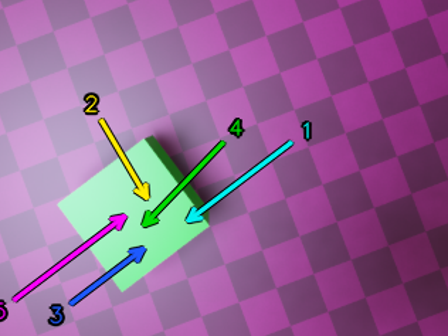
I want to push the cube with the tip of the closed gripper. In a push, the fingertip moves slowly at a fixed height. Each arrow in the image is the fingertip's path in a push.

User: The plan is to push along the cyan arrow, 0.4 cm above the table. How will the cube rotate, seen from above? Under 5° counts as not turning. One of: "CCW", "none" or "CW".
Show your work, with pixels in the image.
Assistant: The push goes from (290, 142) to (188, 220).
In the image, it goes mostly left.
The center of mass is at (138, 207). Projected to the push's height, it's at (142, 202).
The push's line passes below the center of mass.
Pushing left, below the center of mass, turns it clockwise.
Answer: CW
